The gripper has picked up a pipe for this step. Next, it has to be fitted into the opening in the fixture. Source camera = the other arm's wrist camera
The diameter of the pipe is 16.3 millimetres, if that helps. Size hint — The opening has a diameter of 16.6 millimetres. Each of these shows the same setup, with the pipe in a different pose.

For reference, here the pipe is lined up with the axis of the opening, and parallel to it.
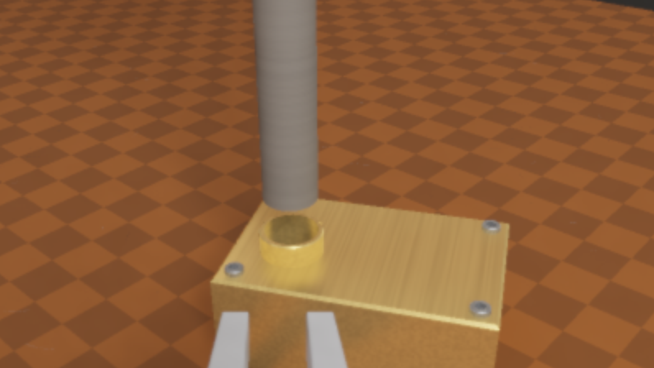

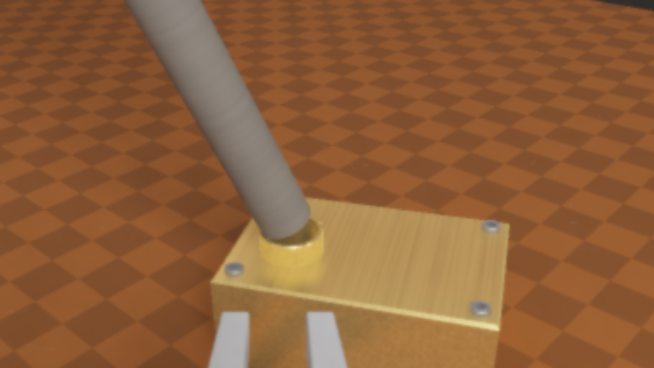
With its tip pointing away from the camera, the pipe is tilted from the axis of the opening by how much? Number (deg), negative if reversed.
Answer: 7

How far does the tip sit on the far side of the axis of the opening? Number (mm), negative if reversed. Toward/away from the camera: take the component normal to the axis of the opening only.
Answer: -1

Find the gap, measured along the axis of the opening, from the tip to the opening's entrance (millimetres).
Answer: 4

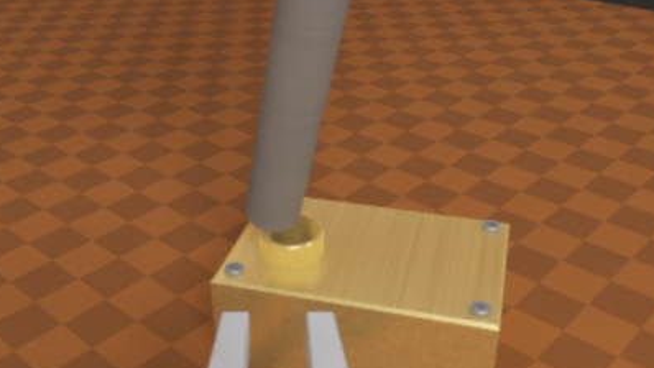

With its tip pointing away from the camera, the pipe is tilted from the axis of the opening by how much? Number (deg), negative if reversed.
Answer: 18

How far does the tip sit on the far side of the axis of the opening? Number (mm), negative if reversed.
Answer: -2

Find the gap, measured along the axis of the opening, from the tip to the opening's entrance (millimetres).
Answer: 8

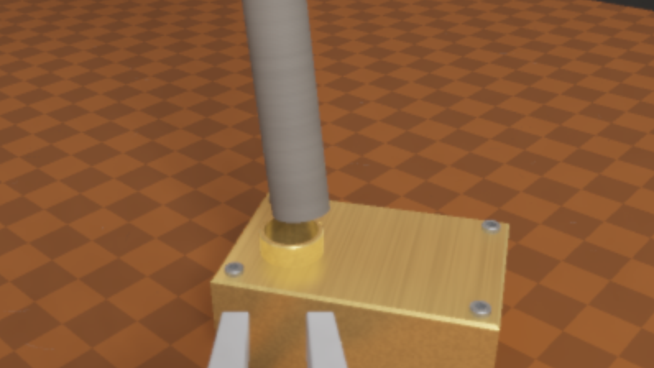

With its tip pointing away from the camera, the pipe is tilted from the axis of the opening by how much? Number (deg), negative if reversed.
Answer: -9

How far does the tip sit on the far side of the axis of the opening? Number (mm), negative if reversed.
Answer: -11

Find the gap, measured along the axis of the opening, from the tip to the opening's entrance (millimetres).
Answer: 13

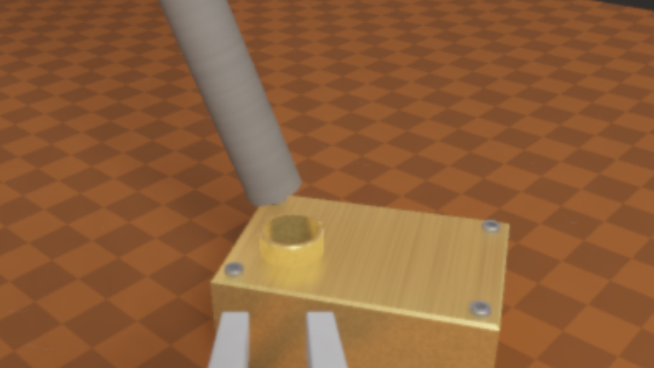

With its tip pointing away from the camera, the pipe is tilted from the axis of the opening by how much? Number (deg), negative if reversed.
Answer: -4

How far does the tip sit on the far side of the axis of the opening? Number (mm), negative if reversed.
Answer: -2

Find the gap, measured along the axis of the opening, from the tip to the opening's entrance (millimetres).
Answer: 15

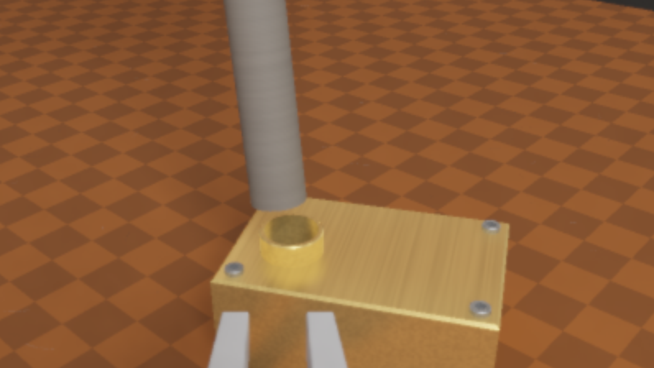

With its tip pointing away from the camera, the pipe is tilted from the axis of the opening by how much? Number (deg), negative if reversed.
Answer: -9

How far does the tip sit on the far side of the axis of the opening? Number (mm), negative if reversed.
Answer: -1

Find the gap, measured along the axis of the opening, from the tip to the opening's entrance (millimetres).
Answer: 11

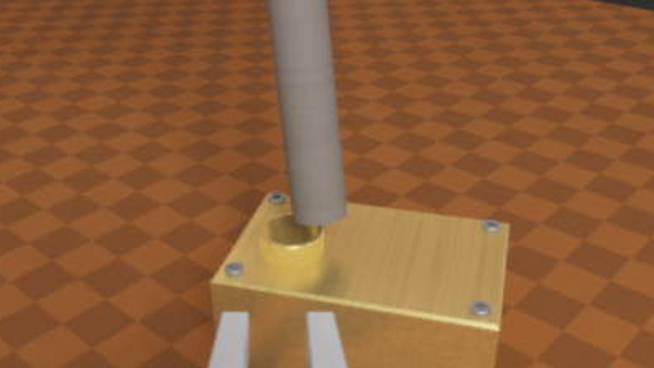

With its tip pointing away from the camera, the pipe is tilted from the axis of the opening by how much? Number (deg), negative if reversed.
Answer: -10

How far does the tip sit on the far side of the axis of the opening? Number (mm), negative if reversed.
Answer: 0

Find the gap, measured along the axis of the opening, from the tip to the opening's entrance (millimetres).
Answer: 5

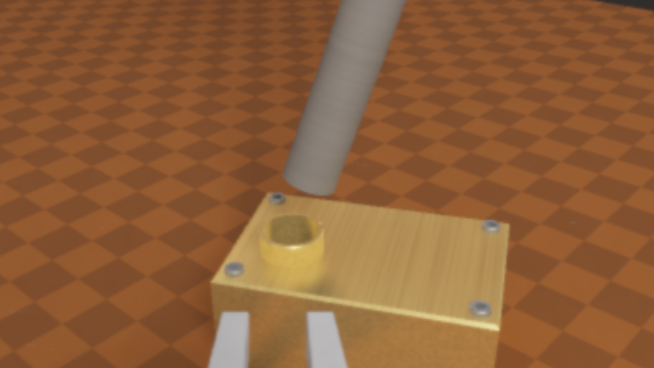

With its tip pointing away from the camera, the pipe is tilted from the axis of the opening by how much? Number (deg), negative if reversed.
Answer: -5

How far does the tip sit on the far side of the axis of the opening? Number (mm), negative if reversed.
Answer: 4

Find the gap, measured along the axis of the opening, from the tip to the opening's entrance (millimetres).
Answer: 14
